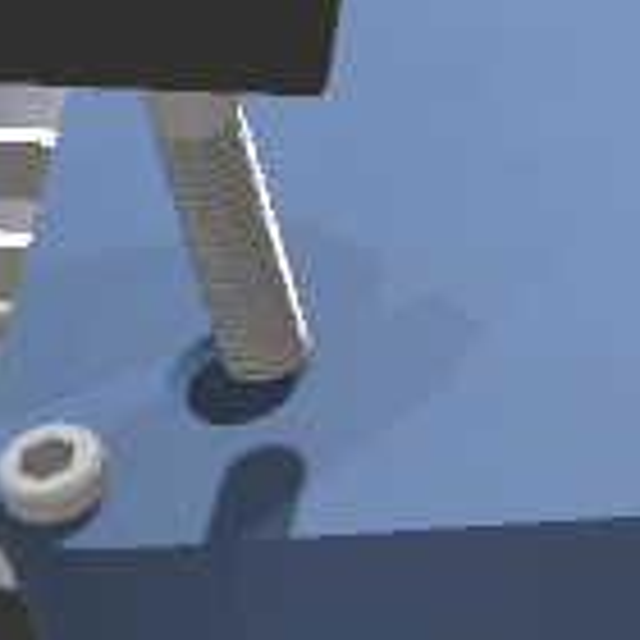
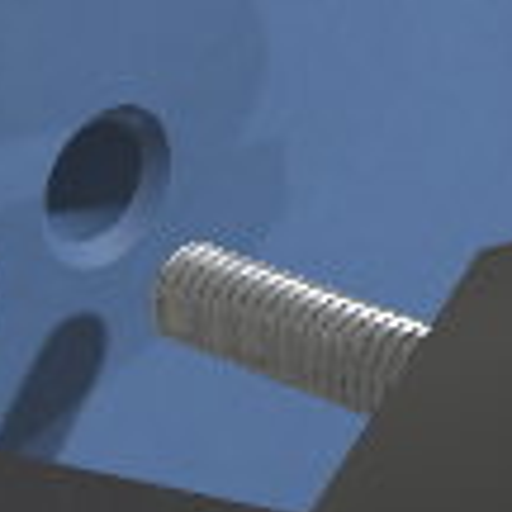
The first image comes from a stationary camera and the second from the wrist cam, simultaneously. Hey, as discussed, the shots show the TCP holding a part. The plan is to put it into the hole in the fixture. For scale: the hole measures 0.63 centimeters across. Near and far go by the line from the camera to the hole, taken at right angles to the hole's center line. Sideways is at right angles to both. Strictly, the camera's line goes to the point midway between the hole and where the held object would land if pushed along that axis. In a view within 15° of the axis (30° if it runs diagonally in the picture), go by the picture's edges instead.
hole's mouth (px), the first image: (236, 374)
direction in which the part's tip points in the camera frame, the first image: [0.14, 0.70, 0.70]
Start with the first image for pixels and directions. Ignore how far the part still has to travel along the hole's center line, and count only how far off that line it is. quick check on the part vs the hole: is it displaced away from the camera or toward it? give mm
toward the camera, 4.0 mm
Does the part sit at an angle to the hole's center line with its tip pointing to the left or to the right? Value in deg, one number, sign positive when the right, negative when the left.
-1
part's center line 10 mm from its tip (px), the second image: (344, 349)
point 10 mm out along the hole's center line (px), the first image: (193, 242)
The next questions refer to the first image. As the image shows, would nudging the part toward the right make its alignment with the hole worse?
Yes
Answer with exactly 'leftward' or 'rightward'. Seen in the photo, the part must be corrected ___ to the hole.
leftward
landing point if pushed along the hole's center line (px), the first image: (282, 409)
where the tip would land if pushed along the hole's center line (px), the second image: (120, 261)
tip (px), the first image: (265, 353)
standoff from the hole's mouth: 4.3 mm
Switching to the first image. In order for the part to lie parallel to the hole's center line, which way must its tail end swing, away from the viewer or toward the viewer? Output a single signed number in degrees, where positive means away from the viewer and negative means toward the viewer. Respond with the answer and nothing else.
-2
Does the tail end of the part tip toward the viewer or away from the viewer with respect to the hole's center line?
away
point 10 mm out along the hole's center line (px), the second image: (261, 251)
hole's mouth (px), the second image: (108, 187)
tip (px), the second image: (183, 289)
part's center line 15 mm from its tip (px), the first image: (202, 136)
